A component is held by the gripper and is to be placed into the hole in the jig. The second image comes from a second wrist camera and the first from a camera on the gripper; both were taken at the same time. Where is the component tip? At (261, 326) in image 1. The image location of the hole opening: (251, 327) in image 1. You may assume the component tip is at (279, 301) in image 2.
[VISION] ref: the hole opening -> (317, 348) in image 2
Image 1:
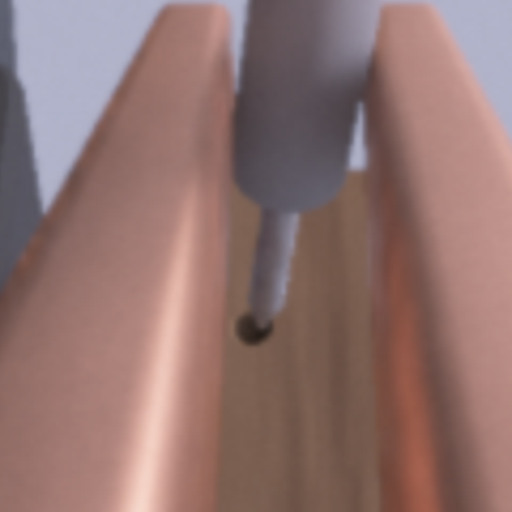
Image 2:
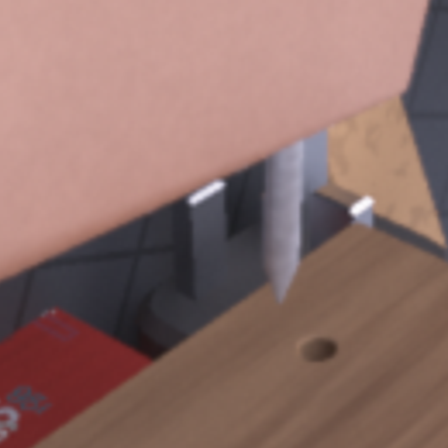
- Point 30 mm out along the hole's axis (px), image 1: (245, 134)
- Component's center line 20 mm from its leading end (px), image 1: (281, 202)
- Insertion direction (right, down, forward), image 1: [0.00, 0.68, 0.73]
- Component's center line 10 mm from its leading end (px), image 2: (282, 216)
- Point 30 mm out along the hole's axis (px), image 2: (312, 79)
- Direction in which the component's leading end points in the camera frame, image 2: [-0.12, 0.85, 0.51]
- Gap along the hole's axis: 0.0099 m
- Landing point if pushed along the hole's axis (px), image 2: (281, 386)
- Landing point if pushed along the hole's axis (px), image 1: (262, 384)
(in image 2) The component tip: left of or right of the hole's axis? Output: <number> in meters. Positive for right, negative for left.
-0.0034
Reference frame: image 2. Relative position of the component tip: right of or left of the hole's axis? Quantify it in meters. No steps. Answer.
0.0034 m left
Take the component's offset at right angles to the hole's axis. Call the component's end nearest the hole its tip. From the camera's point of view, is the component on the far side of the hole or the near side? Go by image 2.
The near side
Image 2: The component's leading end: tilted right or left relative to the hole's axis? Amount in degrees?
3° left
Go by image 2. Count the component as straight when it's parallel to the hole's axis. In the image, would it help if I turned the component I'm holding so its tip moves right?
Yes
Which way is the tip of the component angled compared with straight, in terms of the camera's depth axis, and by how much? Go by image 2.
Away from the camera, 5°
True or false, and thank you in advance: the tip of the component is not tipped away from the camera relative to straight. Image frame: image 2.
False
